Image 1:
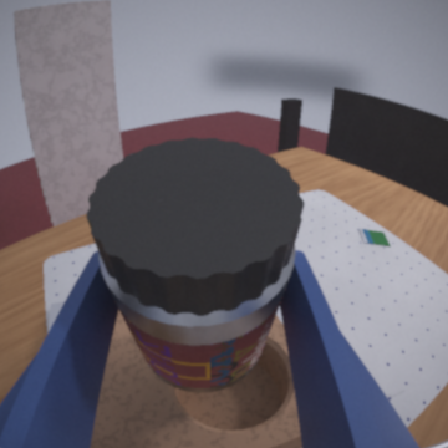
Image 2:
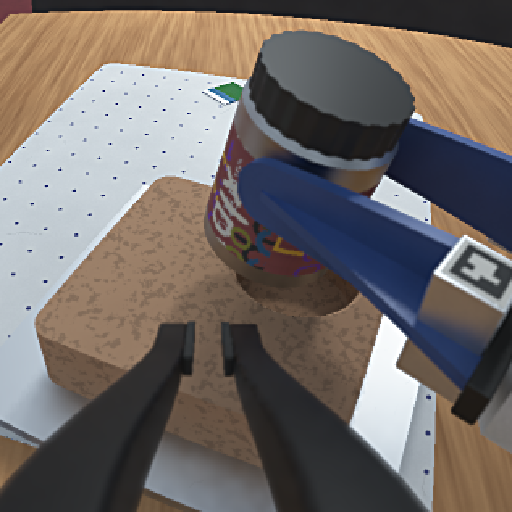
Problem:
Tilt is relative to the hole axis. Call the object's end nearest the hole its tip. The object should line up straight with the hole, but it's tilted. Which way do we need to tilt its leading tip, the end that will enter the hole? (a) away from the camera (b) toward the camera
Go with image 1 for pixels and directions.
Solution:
b
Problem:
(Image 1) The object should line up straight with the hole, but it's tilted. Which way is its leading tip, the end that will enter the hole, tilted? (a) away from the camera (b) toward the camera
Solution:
a
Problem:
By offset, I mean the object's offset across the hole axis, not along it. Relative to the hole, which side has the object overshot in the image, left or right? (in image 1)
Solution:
Left
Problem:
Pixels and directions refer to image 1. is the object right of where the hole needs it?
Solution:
no
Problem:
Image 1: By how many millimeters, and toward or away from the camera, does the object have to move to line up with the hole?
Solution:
7.0 mm toward the camera.
